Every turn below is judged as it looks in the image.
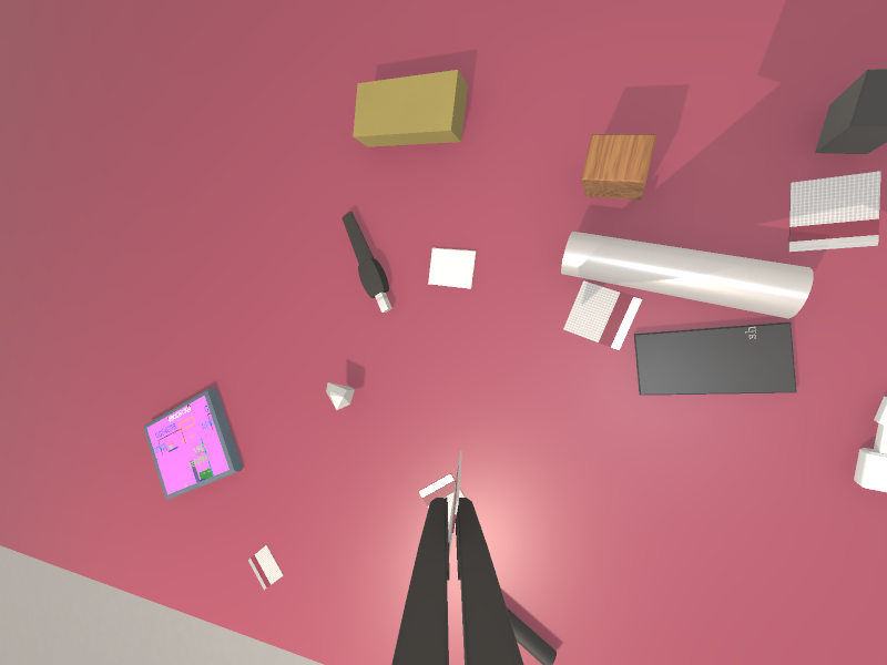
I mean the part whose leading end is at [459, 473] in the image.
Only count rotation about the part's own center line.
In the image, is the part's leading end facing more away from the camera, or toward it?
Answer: toward

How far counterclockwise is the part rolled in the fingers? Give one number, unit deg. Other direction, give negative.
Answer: -5.6
